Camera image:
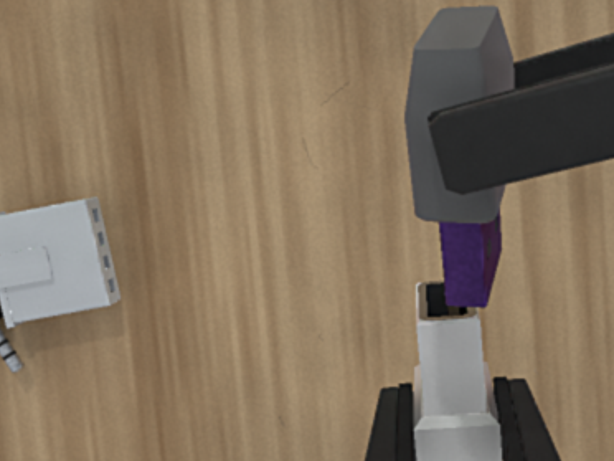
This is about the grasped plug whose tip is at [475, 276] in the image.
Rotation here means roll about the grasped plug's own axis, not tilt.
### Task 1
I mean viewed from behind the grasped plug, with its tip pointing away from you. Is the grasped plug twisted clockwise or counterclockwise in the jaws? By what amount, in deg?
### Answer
13° clockwise
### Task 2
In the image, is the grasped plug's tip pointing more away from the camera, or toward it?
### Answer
Away
